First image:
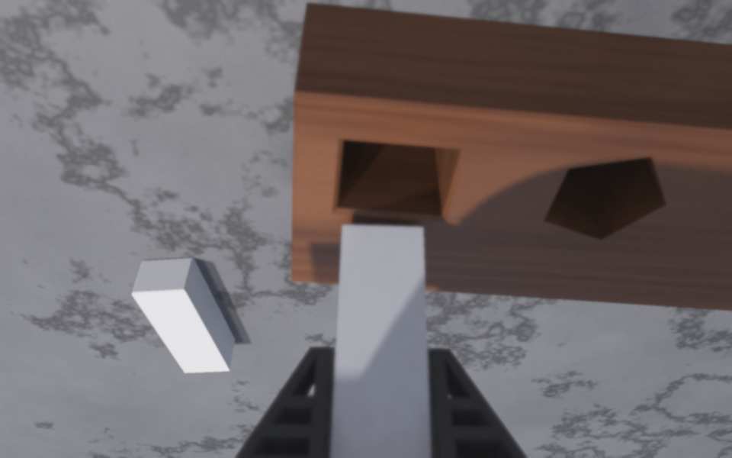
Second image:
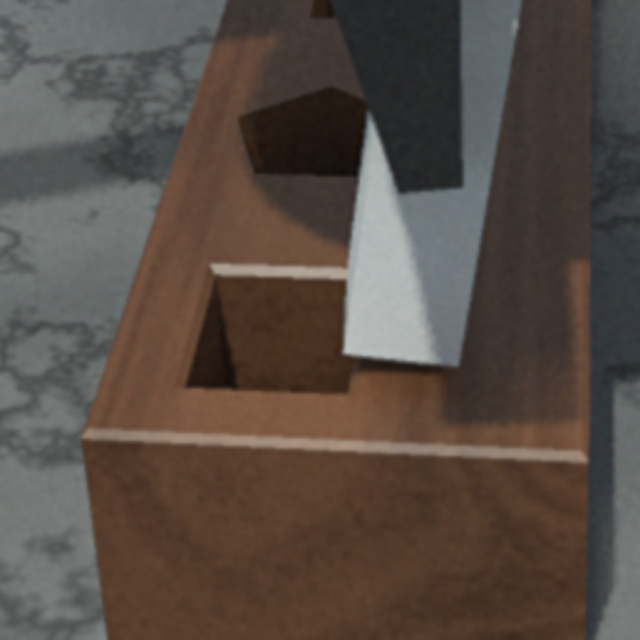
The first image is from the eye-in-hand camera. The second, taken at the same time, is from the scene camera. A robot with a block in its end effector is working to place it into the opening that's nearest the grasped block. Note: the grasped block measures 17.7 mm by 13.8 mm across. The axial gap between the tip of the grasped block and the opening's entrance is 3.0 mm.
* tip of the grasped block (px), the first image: x=381, y=240
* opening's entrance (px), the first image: x=396, y=183
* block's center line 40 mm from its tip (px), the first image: x=379, y=417
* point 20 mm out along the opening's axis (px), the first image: x=398, y=256
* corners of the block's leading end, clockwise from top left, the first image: x=344, y=224, x=420, y=226, x=415, y=256, x=345, y=254
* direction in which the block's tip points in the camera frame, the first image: [0.02, -0.84, 0.54]
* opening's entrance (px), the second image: x=278, y=326
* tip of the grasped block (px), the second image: x=401, y=317
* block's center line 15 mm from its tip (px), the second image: x=416, y=217
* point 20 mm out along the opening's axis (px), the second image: x=269, y=192
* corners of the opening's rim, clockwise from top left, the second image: x=215, y=268, x=367, y=273, x=347, y=390, x=183, y=383
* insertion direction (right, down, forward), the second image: [0.06, 0.87, 0.48]
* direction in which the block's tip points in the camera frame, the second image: [-0.09, 0.86, 0.50]
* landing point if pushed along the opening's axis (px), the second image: x=401, y=337
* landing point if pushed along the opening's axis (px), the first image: x=381, y=230
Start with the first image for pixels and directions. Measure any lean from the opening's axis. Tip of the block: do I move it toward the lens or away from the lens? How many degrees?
Away from the lens, 9°
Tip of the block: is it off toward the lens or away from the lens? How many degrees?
Toward the lens, 9°
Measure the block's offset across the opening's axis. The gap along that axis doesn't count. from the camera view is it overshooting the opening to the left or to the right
to the left
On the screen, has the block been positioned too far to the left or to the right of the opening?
It has been positioned too far to the left.
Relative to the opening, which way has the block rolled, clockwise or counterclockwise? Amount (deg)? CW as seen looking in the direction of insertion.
counterclockwise, 5°
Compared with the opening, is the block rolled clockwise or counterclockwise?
counterclockwise
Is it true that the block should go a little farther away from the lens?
No
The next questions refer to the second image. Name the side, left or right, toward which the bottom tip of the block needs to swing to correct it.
right
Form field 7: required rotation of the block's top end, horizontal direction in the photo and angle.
Left, 9°
